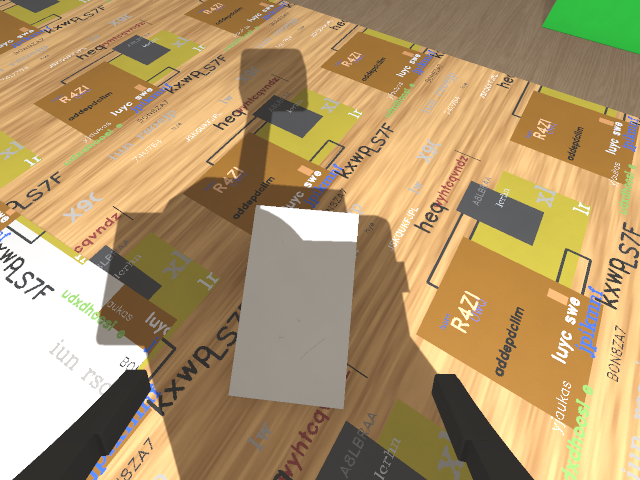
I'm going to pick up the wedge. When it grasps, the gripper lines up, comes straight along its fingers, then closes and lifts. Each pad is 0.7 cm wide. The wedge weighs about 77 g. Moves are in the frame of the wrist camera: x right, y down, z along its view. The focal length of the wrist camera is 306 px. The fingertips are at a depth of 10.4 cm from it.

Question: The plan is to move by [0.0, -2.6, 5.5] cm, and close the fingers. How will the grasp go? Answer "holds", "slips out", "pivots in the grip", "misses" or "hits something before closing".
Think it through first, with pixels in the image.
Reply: Open fingertips: [209, 281] and [394, 283]
Their height above the table: 1.4 cm
Way in: clear.
The fingers overlap it by 1.1 cm from their tips.
Width at the pads: 5.4 cm
Once gripped, the pads press on it about 5° from head-on.
Weight: about 77 g
Center of mass: [301, 281]
The pads can hold that.
Answer: holds

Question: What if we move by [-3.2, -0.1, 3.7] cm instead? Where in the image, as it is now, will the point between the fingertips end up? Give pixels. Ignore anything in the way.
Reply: [228, 342]

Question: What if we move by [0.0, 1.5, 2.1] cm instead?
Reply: [295, 393]

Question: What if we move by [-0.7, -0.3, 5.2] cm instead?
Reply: [287, 329]

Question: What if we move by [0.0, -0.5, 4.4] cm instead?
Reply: [300, 329]

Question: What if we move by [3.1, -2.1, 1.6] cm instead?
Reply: [374, 310]
